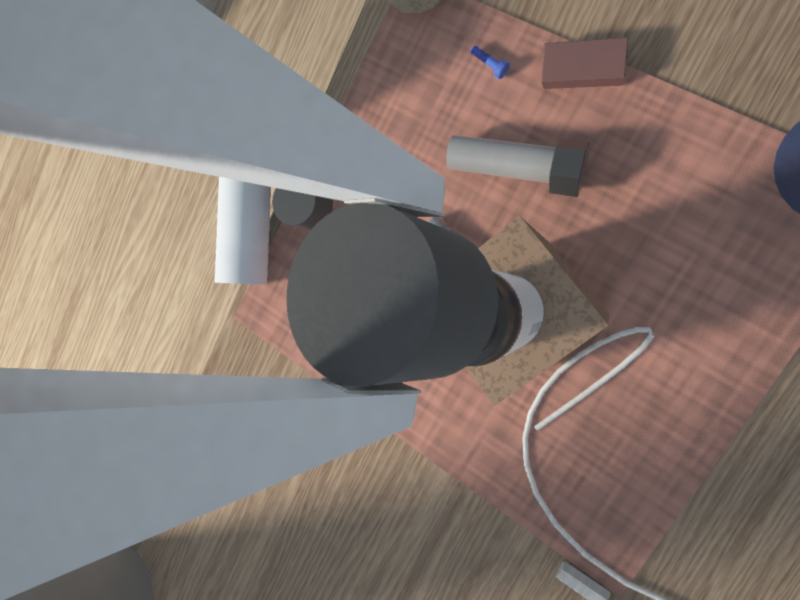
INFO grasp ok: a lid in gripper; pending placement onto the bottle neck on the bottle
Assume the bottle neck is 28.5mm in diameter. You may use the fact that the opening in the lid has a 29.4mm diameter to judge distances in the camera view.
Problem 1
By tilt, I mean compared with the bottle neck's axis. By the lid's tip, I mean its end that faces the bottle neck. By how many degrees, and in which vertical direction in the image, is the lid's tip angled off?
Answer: 4.3° down
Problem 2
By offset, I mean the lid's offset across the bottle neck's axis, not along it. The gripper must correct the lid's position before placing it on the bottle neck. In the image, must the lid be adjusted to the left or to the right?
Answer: To the left
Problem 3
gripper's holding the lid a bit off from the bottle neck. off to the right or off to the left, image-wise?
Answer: to the right
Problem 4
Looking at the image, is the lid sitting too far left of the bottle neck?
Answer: No
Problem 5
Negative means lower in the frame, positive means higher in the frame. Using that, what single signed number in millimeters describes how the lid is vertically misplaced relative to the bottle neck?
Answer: +4.9 mm
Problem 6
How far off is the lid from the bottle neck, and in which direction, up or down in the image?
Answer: 4.9 mm up
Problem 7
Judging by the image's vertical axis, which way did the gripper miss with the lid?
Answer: Up
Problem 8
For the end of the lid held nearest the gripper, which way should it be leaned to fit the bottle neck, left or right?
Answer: right
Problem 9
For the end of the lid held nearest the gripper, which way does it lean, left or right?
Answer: left
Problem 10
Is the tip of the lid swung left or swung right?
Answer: It's swung right.
